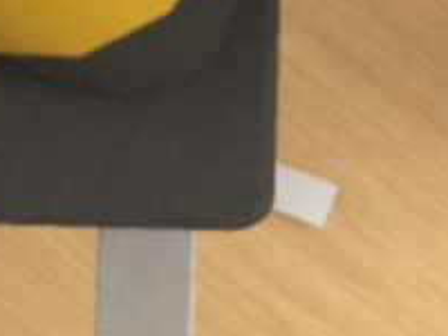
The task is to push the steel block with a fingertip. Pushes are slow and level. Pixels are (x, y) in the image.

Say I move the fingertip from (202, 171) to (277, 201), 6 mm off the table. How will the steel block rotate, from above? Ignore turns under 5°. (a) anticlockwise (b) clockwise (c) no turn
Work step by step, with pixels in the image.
In the image, it goes mostly right.
The center of mass is at (293, 192).
The push's line passes below the center of mass.
Pushing right, below the center of mass, turns it counterclockwise.
Answer: a
